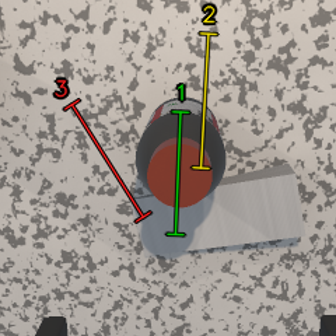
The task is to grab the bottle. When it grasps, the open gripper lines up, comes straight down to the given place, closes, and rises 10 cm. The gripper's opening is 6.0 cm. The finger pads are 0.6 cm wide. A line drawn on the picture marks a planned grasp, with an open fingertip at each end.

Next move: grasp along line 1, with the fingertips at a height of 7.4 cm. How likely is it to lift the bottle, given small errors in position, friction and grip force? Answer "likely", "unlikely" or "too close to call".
likely
